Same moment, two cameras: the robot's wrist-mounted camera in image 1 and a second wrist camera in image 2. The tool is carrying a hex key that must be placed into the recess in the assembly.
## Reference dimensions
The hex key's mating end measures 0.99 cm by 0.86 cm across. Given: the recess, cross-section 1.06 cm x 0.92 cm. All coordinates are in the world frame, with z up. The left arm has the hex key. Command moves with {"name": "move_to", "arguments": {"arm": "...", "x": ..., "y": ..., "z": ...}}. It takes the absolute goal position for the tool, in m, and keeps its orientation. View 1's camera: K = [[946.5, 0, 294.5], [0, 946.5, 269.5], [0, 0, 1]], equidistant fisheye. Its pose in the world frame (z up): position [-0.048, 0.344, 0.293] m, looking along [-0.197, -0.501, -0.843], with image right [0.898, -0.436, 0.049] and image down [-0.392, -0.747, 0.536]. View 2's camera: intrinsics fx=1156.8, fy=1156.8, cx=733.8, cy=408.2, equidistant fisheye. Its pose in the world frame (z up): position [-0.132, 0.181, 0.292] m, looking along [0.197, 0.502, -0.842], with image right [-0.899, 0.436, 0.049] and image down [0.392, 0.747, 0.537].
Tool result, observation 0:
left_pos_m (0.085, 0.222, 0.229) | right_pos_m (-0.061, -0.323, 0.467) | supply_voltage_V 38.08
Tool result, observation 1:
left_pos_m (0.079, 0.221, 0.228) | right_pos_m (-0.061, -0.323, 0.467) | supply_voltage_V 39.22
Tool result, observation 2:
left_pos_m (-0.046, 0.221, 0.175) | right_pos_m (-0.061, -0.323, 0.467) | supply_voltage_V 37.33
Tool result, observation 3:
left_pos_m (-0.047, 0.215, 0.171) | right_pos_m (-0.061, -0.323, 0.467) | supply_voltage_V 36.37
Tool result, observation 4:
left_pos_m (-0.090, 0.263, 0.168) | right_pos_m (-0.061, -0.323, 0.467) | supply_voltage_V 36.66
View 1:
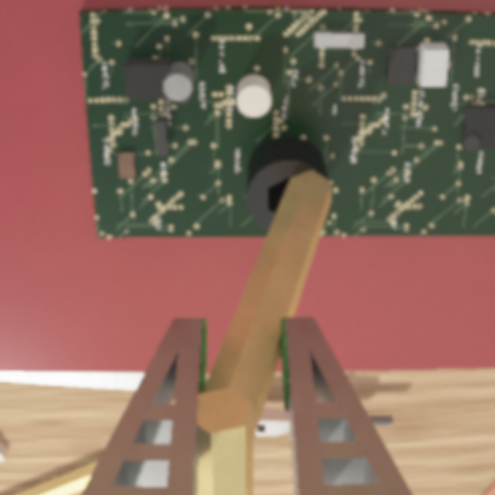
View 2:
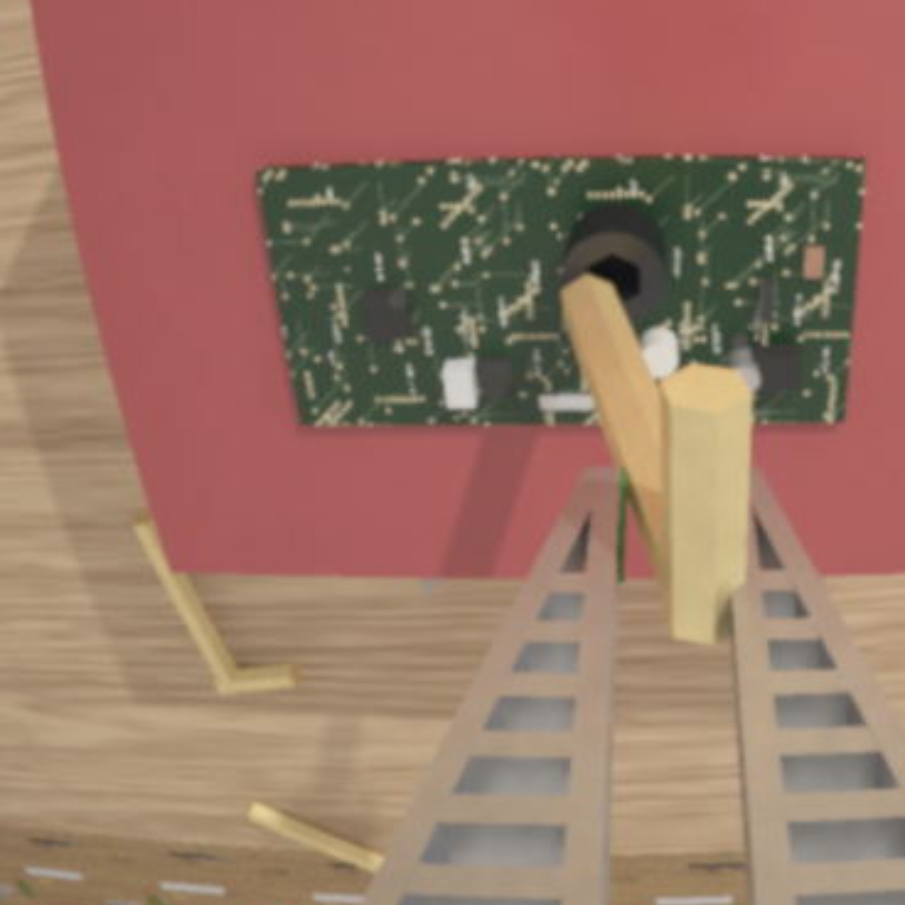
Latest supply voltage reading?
36.66 V

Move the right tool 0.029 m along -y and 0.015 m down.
{"name": "move_to", "arguments": {"arm": "right", "x": -0.061, "y": -0.352, "z": 0.452}}
